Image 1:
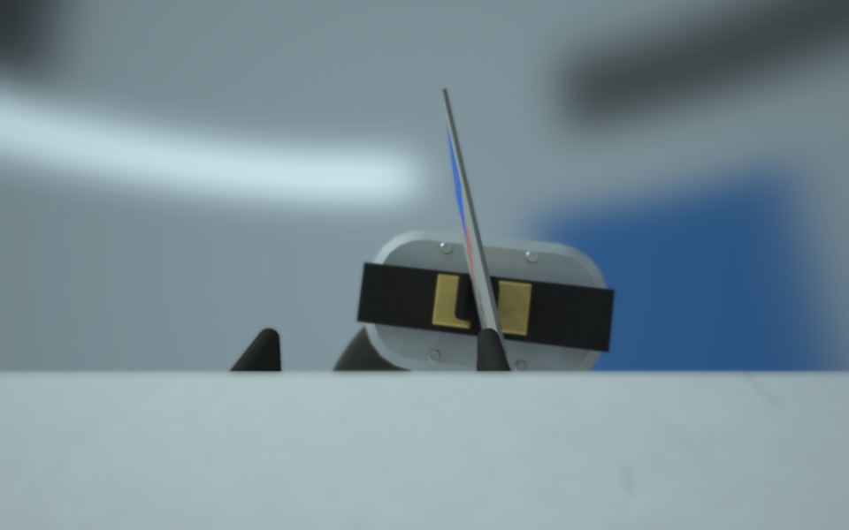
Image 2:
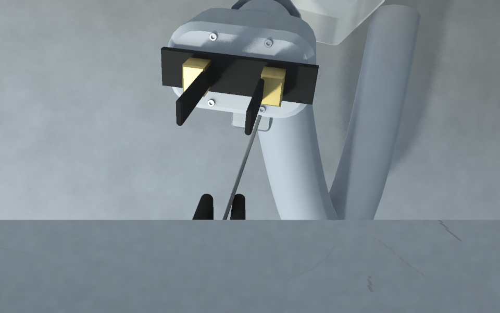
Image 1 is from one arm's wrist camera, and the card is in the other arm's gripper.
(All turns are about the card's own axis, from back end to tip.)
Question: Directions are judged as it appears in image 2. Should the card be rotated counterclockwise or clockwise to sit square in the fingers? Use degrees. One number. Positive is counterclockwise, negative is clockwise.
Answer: 19
